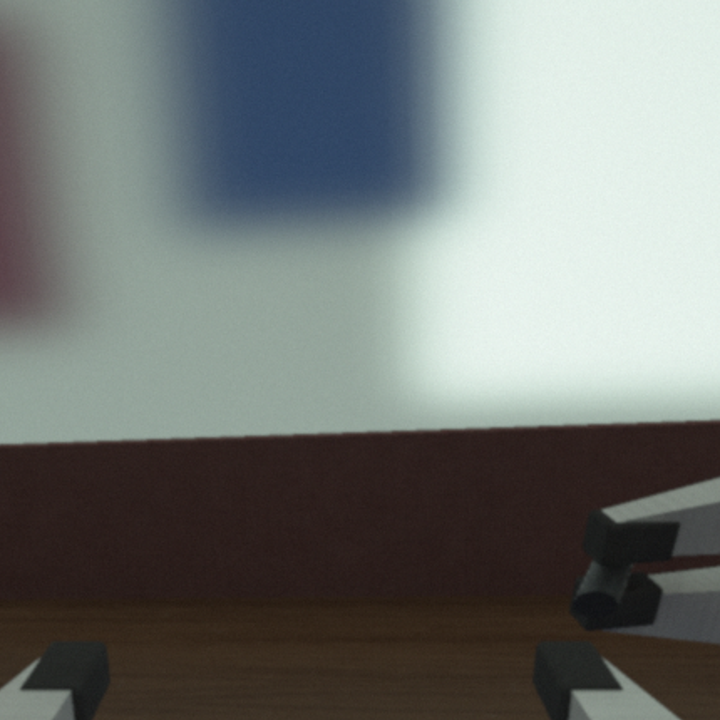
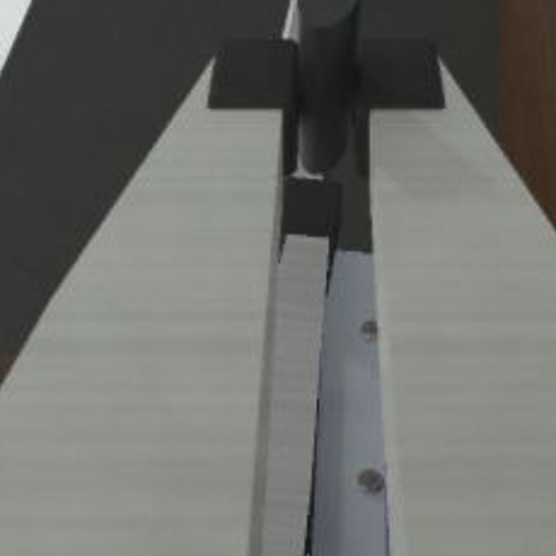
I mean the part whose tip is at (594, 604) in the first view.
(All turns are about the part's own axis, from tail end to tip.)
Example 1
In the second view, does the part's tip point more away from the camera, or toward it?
away

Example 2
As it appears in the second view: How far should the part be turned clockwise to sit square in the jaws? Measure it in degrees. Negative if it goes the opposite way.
-22

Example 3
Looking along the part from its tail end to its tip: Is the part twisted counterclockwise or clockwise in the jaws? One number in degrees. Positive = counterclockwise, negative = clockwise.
-22

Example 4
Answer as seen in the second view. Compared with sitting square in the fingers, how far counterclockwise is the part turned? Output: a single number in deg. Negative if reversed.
-22

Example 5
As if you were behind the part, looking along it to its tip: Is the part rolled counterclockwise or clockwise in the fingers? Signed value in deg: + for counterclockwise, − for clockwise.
-22
